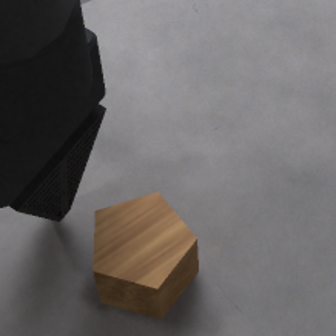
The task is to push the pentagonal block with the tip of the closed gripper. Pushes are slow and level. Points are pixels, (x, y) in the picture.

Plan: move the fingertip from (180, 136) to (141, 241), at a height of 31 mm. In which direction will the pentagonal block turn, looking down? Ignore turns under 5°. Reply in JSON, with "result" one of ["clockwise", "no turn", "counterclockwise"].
{"result": "no turn"}

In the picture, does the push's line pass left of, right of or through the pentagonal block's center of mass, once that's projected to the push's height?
Through it

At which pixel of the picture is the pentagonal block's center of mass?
(142, 256)
